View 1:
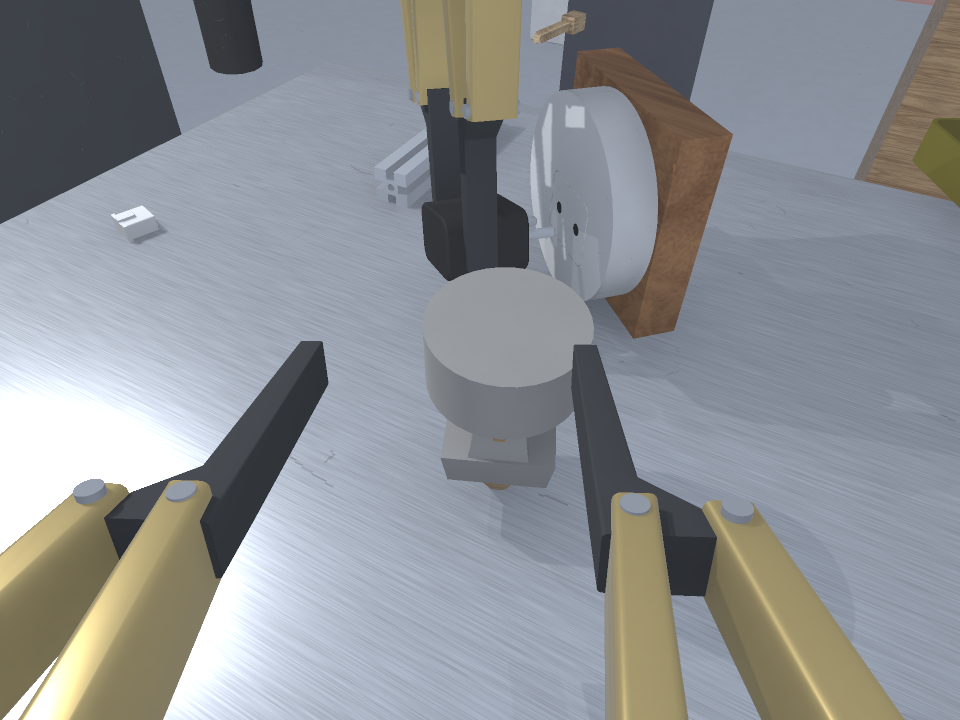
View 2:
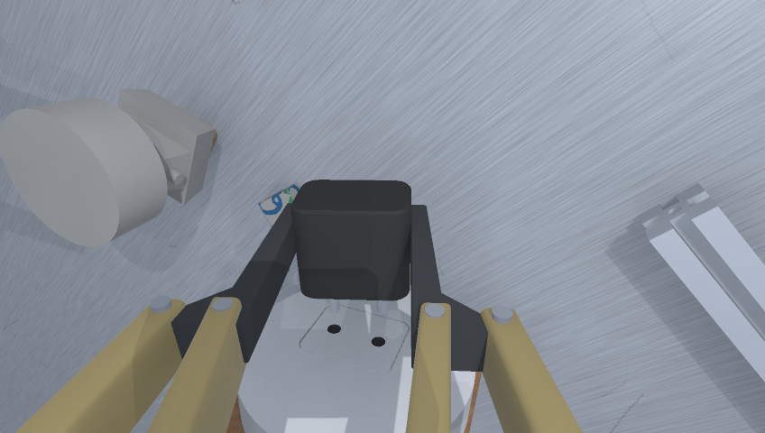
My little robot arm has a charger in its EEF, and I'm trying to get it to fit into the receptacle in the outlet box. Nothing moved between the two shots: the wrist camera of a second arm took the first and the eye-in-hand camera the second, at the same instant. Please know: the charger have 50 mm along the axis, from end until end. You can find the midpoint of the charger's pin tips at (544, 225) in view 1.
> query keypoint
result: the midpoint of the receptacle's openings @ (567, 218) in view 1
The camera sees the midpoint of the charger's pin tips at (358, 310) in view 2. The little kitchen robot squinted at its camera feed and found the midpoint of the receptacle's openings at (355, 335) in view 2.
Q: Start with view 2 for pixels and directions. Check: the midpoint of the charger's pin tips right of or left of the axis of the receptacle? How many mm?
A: 0.9 mm right
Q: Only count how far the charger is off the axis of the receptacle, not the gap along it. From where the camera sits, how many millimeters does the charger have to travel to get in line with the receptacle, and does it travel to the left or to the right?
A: 0.9 mm, to the left
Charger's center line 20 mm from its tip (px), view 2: (356, 268)
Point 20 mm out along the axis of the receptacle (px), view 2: (356, 294)
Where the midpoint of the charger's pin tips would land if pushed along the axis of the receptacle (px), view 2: (358, 331)
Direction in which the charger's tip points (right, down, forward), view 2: [0.02, 0.89, 0.46]
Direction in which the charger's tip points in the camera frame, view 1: [0.95, -0.18, 0.27]
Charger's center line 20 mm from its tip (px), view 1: (501, 231)
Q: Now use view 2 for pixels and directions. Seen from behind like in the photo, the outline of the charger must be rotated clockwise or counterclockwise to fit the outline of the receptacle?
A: clockwise
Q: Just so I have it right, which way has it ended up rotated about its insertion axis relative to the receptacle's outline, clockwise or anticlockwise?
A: Anticlockwise
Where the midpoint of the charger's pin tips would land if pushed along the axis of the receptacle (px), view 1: (566, 222)
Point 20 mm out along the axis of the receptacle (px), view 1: (524, 224)
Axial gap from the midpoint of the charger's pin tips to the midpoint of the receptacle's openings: 10.6 mm
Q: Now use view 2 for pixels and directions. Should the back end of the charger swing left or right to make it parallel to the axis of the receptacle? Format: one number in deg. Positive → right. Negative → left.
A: 2.8
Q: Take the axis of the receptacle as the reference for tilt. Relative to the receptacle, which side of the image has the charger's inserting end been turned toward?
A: Right
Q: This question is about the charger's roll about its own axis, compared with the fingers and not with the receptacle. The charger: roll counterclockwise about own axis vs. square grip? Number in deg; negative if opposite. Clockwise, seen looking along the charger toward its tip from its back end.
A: 0.0
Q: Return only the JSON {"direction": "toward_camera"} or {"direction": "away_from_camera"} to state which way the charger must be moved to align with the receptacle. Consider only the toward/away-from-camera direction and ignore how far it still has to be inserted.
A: {"direction": "toward_camera"}
